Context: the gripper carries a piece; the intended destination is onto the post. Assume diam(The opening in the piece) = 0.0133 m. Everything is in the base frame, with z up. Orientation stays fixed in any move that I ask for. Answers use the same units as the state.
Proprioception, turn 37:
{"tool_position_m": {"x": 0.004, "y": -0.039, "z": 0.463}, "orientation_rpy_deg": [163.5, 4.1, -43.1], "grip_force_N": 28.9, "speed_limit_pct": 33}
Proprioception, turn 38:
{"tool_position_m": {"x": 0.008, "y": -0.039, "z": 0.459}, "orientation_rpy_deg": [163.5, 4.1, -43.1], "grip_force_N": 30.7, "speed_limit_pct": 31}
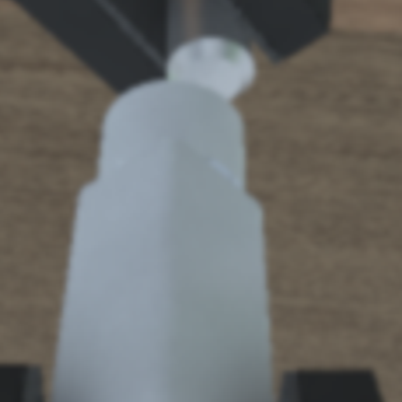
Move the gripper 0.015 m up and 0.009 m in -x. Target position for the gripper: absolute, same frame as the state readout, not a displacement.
{"x": -0.001, "y": -0.039, "z": 0.474}
